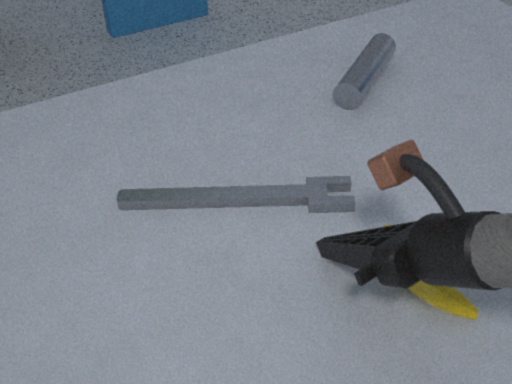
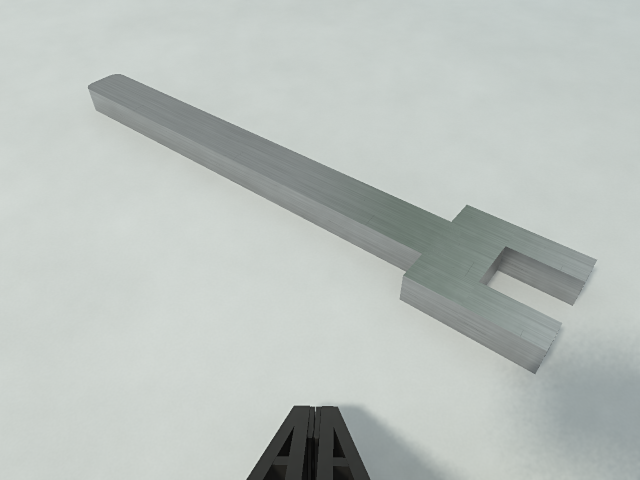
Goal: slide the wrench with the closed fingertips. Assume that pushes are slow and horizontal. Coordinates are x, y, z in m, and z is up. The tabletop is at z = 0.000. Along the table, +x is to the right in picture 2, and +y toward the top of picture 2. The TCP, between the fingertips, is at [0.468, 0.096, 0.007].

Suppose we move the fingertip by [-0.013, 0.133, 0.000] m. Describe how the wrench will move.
It slides along with almost no turn.
